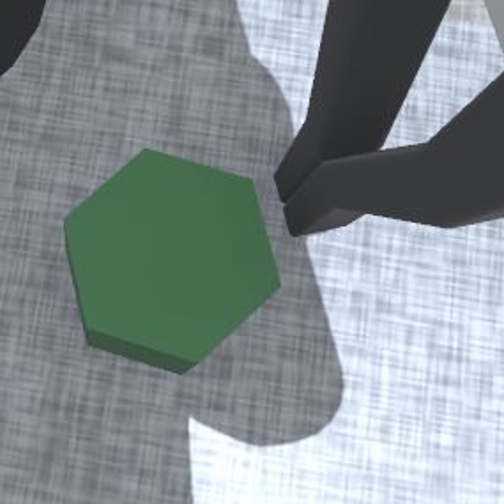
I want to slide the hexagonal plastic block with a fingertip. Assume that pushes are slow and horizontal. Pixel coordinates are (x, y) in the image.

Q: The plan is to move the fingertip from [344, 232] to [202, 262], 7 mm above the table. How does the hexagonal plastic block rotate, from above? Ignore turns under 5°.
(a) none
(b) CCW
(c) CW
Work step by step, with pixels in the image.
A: In the image, it goes mostly left.
The center of mass is at [164, 267]. Projected to the push's height, it's at [160, 274].
The push's line passes through the center of mass.
Pushing left, through the center of mass, slides it with almost no turn.
Answer: a
